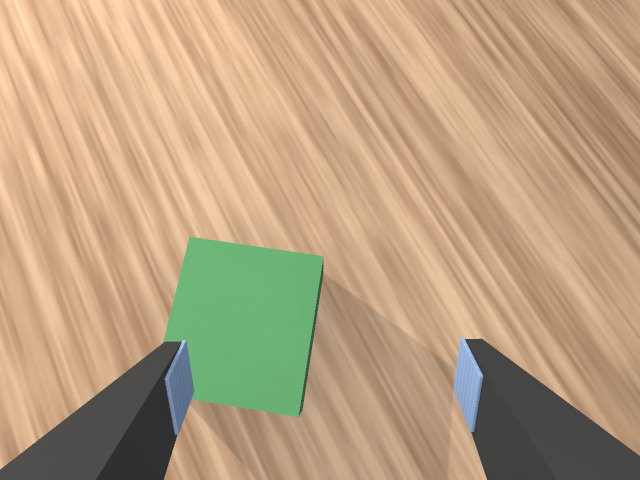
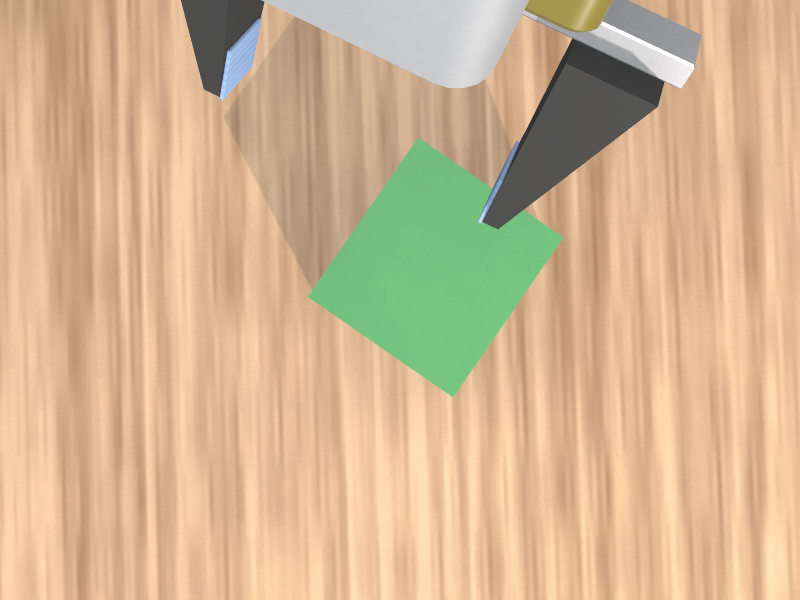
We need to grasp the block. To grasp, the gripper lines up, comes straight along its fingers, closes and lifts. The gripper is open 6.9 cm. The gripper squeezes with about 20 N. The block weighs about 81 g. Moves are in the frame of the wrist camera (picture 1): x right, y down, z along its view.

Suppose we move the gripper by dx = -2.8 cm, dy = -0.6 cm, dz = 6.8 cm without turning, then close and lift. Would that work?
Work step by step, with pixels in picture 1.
Open fingertips: [170, 305] and [337, 304]
Their height above the table: 1.2 cm
Way in: clear.
The fingers overlap it by 2.9 cm from their tips.
Width at the pads: 5.7 cm
Once gripped, the pads press on it head-on.
Weight: about 81 g
Center of mass: [247, 325]
The pads can hold that.
Answer: Yes.

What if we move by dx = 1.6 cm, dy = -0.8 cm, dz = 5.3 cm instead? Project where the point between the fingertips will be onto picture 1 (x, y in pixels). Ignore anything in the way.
[365, 303]
